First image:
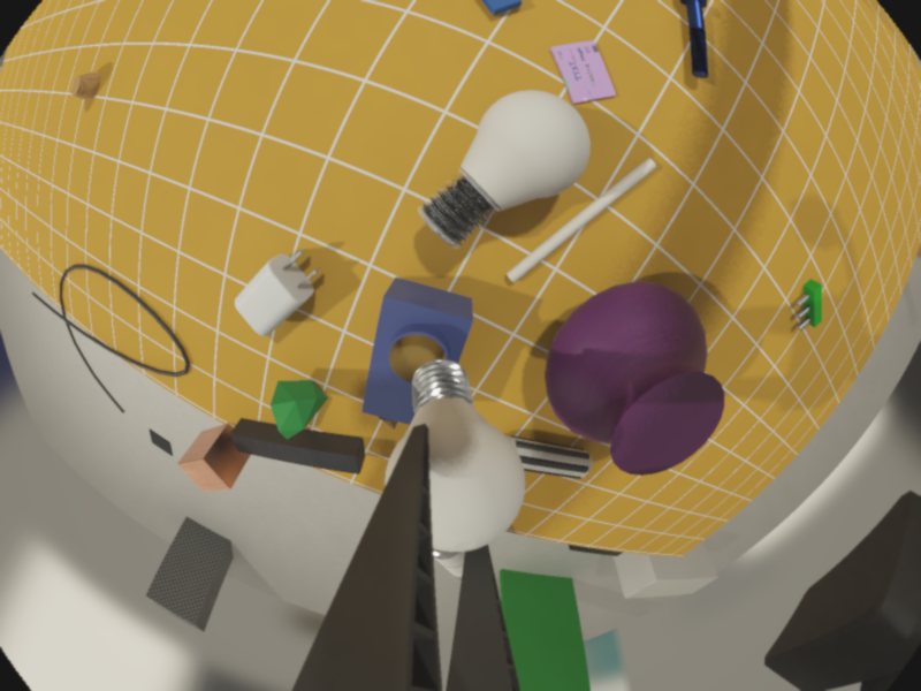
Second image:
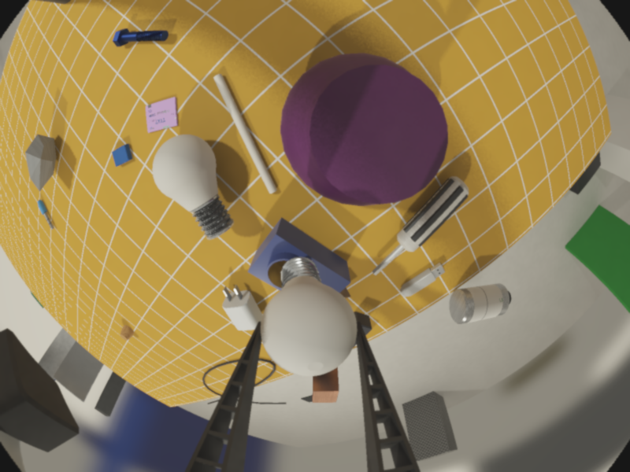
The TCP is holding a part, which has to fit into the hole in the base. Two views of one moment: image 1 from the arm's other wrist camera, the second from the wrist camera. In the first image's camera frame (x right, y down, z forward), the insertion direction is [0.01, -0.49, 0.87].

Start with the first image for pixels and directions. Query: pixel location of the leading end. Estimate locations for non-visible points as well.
[439, 380]
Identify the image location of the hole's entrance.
[417, 360]
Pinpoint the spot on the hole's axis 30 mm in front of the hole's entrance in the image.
[408, 399]
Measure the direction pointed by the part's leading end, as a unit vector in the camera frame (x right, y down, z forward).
[-0.14, -0.57, 0.81]
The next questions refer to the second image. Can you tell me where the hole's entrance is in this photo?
[285, 275]
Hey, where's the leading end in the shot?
[299, 272]
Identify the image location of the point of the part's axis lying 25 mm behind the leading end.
[302, 293]
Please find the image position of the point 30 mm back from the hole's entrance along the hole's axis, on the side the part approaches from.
[280, 304]
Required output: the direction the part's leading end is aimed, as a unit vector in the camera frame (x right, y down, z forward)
[-0.14, -0.39, 0.91]
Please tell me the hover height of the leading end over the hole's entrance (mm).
5.1
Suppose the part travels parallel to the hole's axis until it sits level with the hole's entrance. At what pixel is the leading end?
[299, 268]
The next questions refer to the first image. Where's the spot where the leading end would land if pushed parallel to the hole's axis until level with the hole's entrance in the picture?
[440, 374]
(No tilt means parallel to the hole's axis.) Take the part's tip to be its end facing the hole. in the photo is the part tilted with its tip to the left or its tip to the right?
left
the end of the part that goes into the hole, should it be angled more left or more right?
right
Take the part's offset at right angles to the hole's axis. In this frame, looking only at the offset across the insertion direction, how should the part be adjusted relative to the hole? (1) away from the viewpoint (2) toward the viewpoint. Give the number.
2
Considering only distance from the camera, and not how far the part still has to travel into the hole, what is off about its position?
It is too far from the camera
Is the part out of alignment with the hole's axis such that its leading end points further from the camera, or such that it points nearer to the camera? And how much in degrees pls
4° nearer
